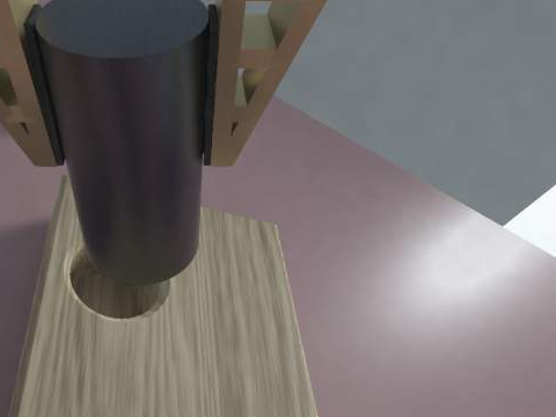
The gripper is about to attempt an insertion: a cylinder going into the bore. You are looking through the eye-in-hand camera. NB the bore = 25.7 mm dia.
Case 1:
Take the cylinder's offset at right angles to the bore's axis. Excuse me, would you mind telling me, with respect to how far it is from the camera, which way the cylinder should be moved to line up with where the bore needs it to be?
Farther from the camera
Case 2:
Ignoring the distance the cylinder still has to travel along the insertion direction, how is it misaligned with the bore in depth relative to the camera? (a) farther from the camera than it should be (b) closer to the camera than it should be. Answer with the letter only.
b
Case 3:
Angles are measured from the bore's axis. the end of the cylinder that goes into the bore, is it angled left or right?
right
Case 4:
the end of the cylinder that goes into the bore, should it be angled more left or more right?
left
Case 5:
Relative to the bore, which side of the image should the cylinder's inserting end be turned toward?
Left
